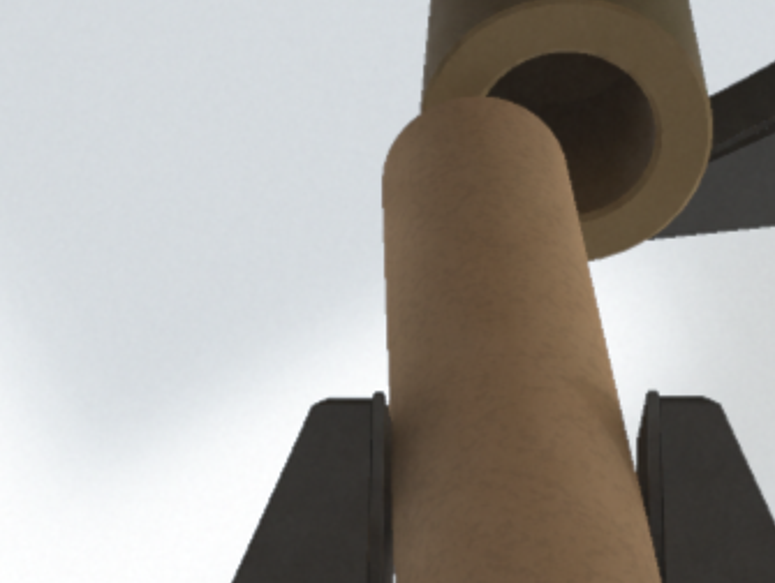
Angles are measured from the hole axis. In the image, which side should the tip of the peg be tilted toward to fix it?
Right
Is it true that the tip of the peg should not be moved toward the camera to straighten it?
No
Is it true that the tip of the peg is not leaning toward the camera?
Yes
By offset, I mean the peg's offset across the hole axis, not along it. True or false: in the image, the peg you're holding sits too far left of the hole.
True
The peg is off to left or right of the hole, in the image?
Left
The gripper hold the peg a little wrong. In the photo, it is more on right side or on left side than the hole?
Left side
